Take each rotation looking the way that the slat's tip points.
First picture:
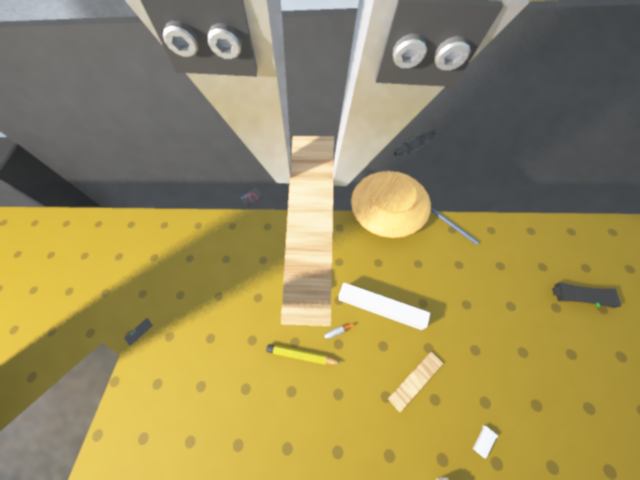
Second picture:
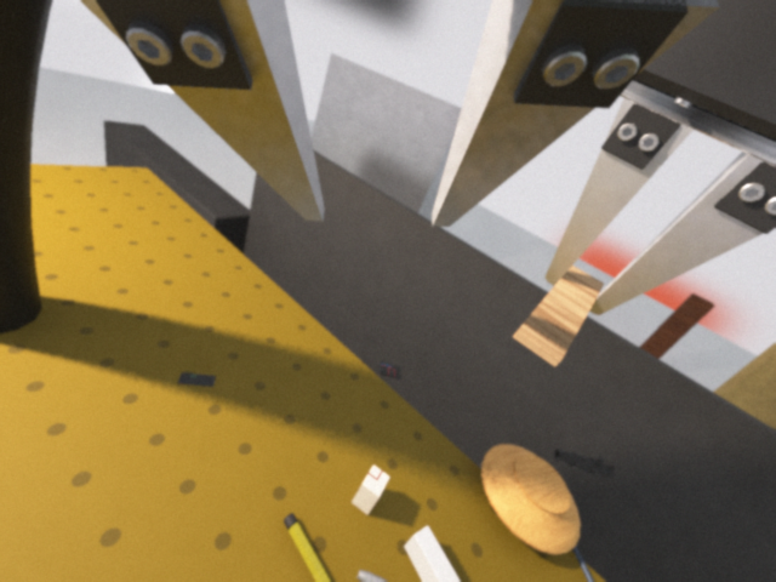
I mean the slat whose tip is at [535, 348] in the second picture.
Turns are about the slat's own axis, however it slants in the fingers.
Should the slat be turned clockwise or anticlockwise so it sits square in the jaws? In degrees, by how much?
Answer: 5 degrees anticlockwise
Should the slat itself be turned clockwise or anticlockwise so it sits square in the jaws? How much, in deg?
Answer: 5 degrees anticlockwise
